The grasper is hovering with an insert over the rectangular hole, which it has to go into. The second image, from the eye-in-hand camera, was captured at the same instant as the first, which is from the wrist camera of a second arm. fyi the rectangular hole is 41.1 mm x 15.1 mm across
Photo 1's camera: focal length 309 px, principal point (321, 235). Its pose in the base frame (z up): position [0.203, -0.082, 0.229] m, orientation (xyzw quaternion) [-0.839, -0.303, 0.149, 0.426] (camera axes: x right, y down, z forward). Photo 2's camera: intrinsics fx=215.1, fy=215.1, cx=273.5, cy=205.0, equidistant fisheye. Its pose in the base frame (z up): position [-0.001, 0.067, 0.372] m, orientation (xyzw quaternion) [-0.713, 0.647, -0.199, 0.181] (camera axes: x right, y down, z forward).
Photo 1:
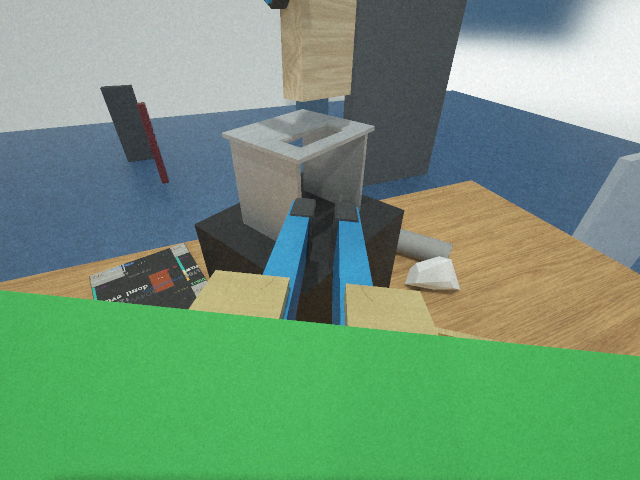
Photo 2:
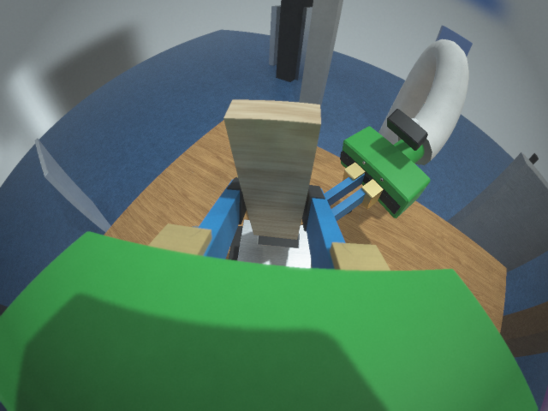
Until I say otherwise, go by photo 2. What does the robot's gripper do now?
Swing the insert's upper end 3.5° right and 2.3° farther from the camera, pivoting on its tip. Turn it 2.4° counterclockwise, as seen from its upper end. Move the insert 0.004 m right. Then guide it straight in.
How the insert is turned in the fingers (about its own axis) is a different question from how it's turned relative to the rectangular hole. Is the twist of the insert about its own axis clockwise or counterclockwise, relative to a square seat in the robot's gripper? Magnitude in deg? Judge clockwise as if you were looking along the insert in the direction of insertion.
2.0° clockwise
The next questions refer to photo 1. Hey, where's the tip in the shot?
(318, 96)
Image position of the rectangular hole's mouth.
(314, 134)
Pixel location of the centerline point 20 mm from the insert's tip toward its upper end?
(319, 55)
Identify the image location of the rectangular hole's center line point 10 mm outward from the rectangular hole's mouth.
(314, 117)
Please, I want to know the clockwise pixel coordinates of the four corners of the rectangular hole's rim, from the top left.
(281, 140), (326, 124), (344, 128), (300, 146)
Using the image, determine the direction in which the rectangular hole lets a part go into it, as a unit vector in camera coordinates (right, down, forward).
[-0.01, 0.81, 0.59]
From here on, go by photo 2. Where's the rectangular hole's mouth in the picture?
(278, 238)
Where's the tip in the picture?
(276, 230)
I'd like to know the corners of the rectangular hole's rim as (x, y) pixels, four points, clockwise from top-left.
(259, 230), (298, 234), (298, 247), (257, 243)
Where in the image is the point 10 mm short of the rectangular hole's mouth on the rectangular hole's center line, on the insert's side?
(279, 235)
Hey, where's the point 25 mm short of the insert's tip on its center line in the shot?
(276, 218)
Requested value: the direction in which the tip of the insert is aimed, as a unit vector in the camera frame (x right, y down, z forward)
[0.02, 0.49, 0.87]
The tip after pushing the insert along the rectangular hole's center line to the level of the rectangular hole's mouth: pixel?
(275, 238)
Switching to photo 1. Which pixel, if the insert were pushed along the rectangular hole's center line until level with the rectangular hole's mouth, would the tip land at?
(318, 132)
